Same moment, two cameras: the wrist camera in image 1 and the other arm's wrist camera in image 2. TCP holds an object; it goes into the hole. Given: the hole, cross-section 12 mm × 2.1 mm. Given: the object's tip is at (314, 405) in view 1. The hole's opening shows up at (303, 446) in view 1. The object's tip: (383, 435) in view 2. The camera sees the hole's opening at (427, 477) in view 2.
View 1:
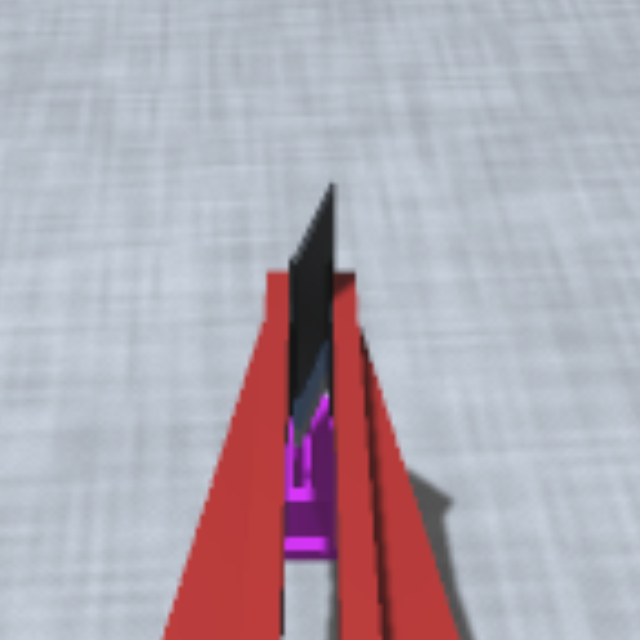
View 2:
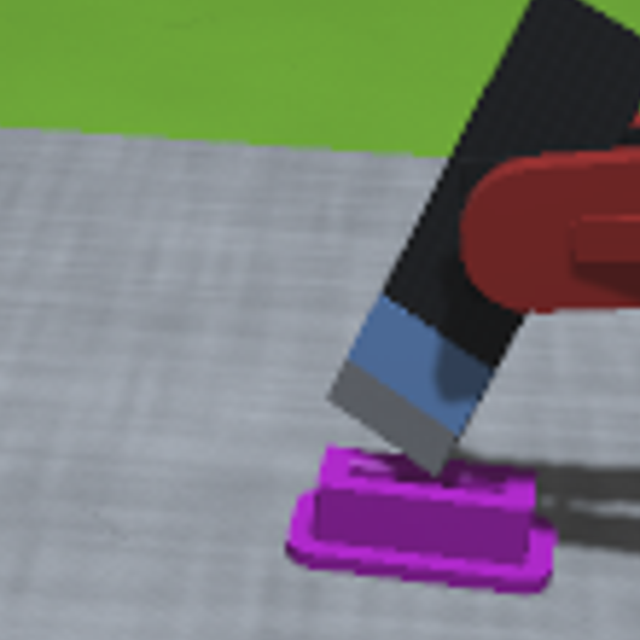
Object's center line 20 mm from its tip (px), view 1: (314, 312)
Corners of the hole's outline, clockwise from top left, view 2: (352, 462), (505, 480), (503, 492), (349, 474)
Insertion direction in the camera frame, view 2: [-0.03, 0.88, 0.47]
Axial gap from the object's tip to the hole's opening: 2 mm
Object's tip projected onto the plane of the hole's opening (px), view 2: (380, 463)
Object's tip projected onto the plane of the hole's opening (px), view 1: (314, 422)
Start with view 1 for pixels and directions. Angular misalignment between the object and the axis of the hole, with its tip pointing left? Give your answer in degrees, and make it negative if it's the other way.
0
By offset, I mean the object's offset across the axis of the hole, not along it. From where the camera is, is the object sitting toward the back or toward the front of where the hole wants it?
back
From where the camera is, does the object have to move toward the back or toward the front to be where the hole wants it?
front
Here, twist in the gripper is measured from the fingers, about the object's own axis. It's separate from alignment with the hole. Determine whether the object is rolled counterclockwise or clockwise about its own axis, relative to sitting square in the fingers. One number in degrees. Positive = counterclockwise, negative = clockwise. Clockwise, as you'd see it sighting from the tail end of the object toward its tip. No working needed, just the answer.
-24
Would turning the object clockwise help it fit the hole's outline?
No.
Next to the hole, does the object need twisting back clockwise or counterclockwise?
counterclockwise
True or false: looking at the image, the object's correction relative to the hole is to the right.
False
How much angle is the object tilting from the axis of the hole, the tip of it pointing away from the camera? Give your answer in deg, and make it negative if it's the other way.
20
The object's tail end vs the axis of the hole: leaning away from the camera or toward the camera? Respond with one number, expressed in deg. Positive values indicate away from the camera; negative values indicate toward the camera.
-20
